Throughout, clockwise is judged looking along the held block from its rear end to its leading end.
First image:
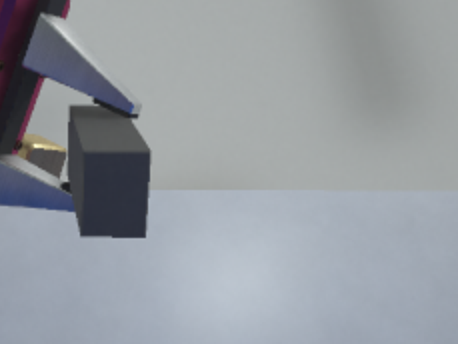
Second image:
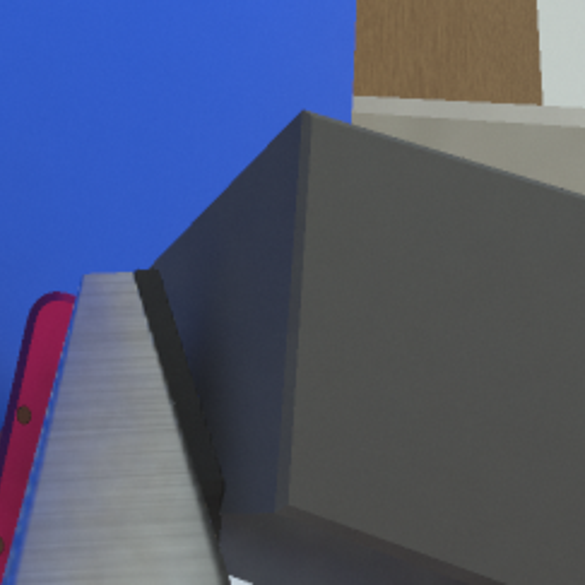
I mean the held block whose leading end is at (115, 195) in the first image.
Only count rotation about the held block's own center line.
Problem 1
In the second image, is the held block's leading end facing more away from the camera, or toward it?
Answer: Away
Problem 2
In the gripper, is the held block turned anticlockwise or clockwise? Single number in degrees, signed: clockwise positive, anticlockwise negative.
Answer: 19
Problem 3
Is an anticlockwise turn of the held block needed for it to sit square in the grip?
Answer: Yes
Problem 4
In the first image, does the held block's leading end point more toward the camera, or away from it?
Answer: Toward
